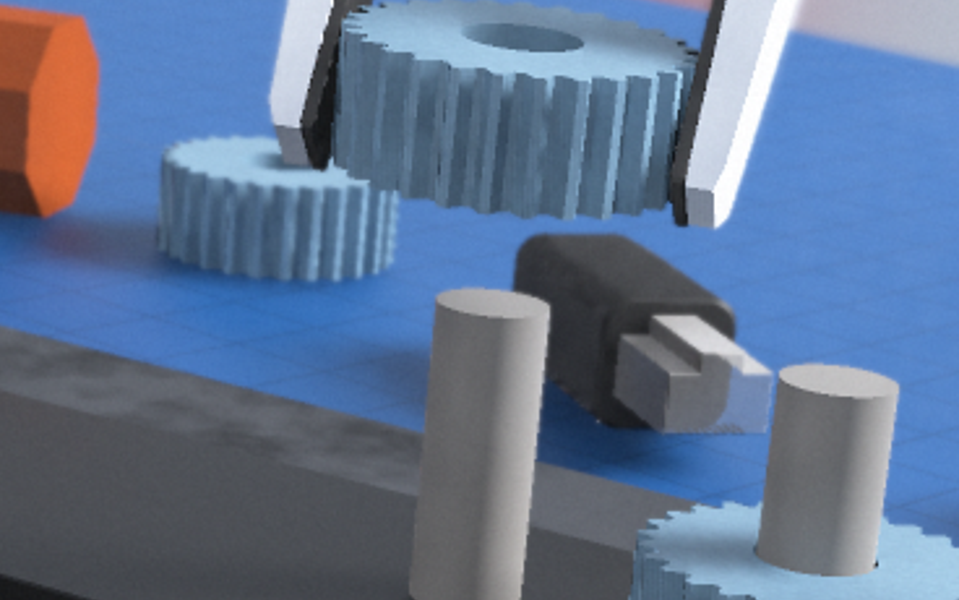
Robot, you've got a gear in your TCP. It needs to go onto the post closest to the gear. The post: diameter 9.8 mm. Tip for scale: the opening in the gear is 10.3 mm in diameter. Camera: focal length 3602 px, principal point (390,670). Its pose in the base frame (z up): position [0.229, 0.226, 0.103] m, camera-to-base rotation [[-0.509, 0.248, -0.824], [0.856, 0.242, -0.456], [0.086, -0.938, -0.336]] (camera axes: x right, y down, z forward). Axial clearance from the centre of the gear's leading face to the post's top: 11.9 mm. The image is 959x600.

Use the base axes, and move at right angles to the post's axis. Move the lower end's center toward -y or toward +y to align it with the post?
-y

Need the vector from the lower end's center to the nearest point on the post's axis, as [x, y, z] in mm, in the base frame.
[-2.4, -1.4, 0.0]

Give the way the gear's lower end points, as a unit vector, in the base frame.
[-0.03, -0.03, -1.00]

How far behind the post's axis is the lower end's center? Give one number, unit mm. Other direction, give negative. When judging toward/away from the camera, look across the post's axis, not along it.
-3

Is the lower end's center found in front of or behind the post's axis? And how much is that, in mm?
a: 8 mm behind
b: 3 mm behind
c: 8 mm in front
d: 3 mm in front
d

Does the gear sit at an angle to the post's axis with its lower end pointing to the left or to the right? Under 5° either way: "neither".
neither

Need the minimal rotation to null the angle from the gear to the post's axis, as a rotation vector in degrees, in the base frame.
[2, -2, 0]

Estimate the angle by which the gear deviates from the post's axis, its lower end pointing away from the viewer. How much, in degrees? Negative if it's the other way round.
+2

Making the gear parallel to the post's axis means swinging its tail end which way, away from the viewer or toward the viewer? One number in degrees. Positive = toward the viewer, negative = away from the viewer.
-2
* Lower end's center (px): (507,171)
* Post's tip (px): (493,303)
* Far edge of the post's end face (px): (494,289)
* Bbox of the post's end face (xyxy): [436, 288, 550, 317]
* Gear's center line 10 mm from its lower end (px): (520,53)
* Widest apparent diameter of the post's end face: 114 px
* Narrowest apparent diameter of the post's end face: 27 px
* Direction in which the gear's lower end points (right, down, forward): [-0.09, 0.92, 0.37]
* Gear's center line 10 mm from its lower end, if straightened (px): (519,52)
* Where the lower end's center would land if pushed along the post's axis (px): (493,310)
